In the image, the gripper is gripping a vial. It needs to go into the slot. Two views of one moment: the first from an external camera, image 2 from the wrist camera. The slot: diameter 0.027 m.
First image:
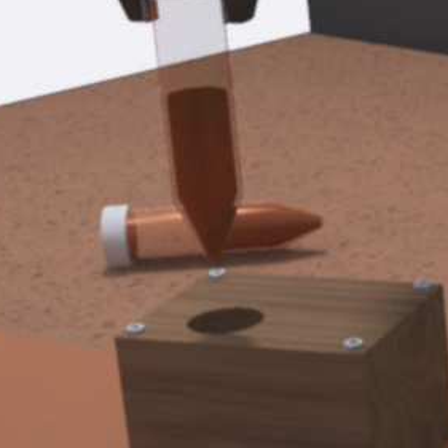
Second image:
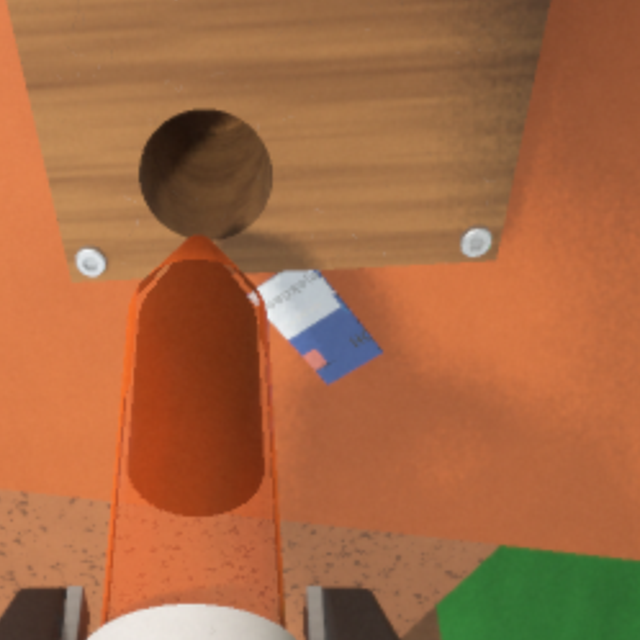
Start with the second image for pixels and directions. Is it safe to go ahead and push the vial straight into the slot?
Yes. It's lined up and straight, so guide it straight in.
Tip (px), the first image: [214, 256]
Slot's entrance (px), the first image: [225, 320]
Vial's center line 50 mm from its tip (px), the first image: [199, 114]
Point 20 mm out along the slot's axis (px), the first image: [218, 265]
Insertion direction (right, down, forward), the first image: [0.09, 0.95, 0.29]
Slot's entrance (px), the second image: [205, 179]
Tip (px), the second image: [198, 249]
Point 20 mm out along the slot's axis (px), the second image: [204, 235]
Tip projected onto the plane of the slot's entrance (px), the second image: [201, 182]
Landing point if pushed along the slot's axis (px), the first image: [222, 320]
